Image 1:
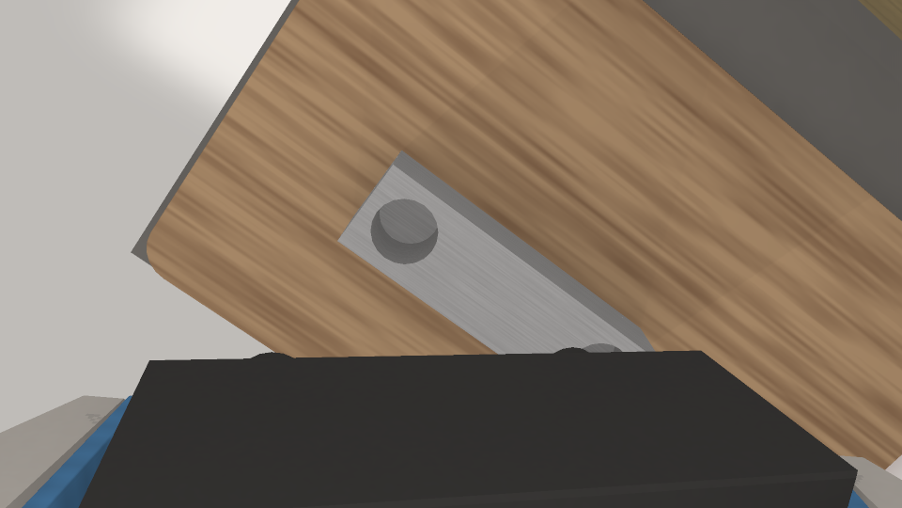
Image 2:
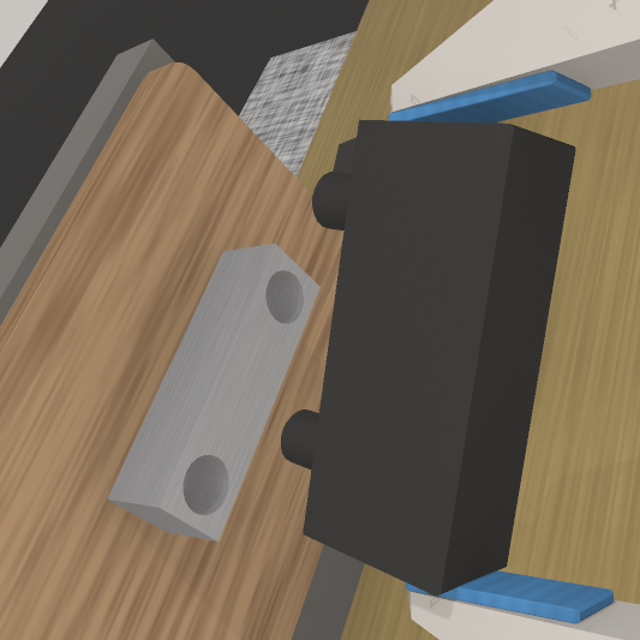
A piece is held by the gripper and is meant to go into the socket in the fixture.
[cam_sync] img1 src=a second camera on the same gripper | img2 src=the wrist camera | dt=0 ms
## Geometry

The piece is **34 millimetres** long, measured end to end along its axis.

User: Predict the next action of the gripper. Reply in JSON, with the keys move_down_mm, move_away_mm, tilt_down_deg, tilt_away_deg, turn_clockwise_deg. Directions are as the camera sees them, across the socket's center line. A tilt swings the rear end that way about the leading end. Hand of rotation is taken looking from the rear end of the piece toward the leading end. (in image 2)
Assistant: {"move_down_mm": 10.3, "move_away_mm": 3.4, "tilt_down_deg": -13, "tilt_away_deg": -1, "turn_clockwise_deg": 32}
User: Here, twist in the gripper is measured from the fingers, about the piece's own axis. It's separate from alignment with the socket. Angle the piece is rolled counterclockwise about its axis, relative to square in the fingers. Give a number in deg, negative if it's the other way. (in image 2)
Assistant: 0
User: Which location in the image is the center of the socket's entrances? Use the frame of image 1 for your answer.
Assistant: [504, 304]
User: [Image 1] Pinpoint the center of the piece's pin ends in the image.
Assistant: [426, 379]
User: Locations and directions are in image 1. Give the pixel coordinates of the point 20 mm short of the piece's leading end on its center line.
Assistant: [463, 478]
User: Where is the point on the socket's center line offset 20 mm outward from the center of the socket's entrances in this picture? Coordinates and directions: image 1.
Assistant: [515, 365]
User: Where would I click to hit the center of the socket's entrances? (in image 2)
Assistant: [248, 386]
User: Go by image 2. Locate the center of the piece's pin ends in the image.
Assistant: [312, 319]
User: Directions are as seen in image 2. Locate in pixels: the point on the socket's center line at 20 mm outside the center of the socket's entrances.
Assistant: [336, 386]
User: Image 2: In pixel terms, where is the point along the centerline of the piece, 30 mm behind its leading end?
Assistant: [482, 359]
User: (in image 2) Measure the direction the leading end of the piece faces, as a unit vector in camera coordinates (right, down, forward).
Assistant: [-0.73, -0.18, 0.66]
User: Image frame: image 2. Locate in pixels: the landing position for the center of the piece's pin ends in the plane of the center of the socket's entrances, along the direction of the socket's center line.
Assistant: [231, 325]
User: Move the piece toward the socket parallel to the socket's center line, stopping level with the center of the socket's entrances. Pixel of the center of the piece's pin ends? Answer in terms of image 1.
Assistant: [432, 320]
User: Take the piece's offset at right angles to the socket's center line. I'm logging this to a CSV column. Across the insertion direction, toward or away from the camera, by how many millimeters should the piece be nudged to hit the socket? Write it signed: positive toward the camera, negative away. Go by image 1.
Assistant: 2
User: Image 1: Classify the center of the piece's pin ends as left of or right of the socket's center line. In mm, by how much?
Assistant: Left, 11 mm
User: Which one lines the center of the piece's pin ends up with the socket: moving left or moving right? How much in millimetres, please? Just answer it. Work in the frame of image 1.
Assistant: Right, 11 mm
